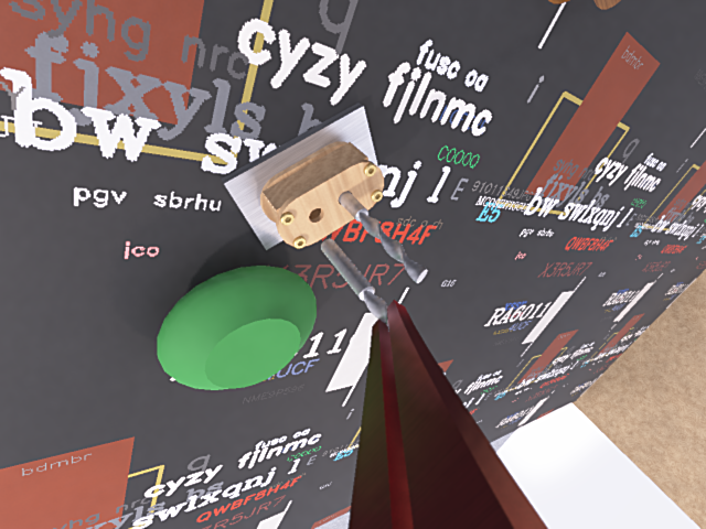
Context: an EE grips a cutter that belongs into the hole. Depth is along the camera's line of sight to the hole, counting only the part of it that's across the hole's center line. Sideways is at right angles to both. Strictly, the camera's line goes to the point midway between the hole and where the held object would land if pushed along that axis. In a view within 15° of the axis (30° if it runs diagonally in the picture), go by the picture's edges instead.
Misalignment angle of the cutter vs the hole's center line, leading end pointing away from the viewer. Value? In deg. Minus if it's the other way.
+2.9
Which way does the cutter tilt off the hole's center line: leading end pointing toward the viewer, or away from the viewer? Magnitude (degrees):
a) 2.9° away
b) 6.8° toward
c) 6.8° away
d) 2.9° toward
a
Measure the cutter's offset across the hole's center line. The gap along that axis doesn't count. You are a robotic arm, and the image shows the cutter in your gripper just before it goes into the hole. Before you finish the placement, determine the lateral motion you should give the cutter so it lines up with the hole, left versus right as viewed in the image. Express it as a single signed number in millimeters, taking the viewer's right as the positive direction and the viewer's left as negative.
+4.1 mm
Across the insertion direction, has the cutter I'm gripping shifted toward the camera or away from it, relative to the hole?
It has shifted away from the camera.
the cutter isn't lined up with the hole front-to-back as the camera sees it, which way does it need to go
forward, toward the camera
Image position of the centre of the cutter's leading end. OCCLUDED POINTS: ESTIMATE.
(327,244)
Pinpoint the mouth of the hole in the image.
(316,215)
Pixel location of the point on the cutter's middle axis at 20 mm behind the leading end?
(351,274)
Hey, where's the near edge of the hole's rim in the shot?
(312,210)
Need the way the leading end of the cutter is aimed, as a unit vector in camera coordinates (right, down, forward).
[-0.49, -0.59, 0.64]
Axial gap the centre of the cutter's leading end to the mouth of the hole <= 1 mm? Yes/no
no
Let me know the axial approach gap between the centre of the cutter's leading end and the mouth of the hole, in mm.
15.0
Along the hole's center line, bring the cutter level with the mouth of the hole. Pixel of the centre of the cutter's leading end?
(310,223)
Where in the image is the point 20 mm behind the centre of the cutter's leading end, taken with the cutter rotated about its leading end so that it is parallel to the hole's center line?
(352,276)
